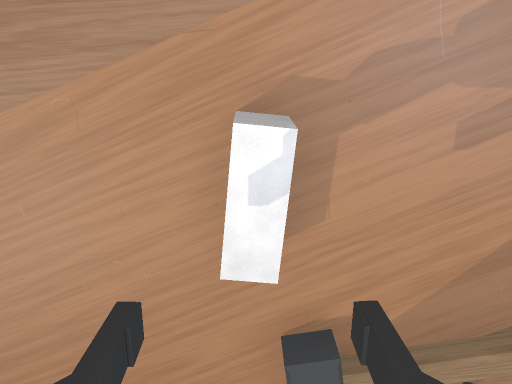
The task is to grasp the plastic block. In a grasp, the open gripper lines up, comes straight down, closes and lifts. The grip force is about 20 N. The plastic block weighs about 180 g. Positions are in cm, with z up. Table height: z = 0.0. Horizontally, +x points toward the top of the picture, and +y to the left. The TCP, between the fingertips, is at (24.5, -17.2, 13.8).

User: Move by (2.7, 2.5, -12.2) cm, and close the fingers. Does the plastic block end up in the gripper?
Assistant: No.

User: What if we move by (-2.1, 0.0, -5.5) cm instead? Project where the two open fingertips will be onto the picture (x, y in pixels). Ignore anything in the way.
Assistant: (169, 294) and (326, 293)

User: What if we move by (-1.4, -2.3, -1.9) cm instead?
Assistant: (202, 321) and (387, 321)

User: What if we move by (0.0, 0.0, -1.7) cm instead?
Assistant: (151, 297) and (342, 297)

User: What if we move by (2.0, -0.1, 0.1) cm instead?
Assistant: (141, 278) and (359, 278)

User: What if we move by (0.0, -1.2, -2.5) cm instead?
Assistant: (181, 289) and (365, 288)

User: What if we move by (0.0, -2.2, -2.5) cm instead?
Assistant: (201, 288) and (385, 288)

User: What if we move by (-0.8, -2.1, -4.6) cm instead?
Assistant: (204, 282) and (370, 282)
